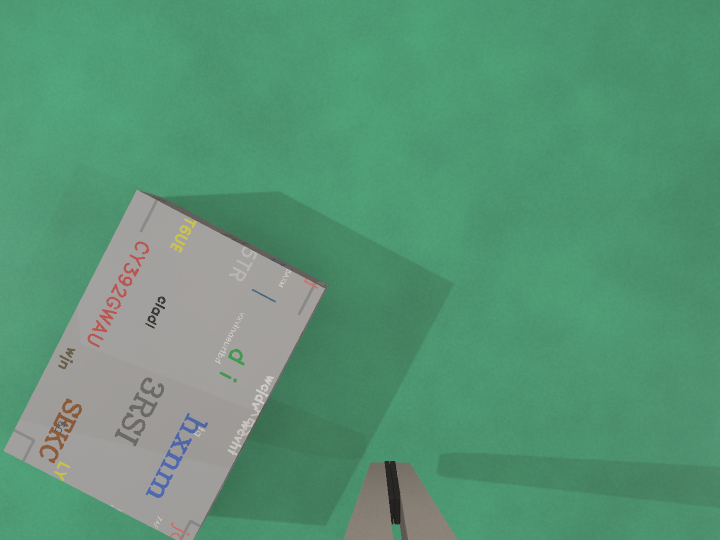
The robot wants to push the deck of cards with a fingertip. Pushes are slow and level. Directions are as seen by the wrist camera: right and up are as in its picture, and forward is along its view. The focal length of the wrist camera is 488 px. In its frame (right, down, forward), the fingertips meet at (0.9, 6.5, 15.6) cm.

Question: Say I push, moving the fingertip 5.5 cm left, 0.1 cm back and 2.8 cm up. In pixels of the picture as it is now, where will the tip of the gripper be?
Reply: (216, 385)

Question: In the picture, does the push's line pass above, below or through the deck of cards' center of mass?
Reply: Through it

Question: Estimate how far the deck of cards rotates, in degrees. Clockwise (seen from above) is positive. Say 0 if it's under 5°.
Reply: 0

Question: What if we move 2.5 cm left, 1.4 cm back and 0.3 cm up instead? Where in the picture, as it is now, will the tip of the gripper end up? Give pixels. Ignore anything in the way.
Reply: (306, 481)

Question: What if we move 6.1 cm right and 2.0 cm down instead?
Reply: (582, 535)
